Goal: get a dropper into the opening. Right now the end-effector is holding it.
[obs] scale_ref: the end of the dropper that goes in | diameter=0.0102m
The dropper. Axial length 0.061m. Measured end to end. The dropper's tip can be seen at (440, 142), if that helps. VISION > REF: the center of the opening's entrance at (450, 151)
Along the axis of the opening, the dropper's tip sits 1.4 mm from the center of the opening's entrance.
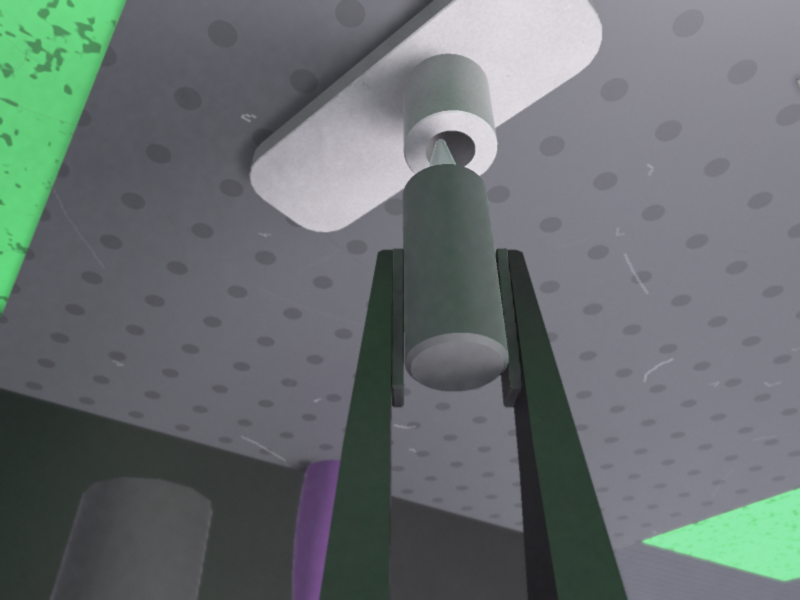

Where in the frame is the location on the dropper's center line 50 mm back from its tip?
(453, 316)
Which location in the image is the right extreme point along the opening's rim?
(475, 148)
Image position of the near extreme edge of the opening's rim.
(449, 130)
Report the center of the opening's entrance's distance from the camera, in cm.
15.9 cm
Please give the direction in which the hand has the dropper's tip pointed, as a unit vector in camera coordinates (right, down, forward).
[-0.01, -0.78, 0.62]
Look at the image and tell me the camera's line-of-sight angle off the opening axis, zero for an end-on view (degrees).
39.0°
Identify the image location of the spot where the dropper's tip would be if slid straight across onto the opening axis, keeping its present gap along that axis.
(450, 154)
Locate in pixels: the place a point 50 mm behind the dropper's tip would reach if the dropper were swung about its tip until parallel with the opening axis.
(451, 316)
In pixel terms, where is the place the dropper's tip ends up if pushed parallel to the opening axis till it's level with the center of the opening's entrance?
(440, 138)
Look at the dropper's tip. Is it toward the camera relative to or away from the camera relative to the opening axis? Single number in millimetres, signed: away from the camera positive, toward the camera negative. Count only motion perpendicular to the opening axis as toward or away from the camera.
-4
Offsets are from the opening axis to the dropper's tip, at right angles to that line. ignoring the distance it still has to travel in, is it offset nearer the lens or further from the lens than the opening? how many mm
nearer the lens, 4 mm
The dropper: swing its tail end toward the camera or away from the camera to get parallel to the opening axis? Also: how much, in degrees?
0.0°
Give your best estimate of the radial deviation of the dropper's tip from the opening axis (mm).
4 mm
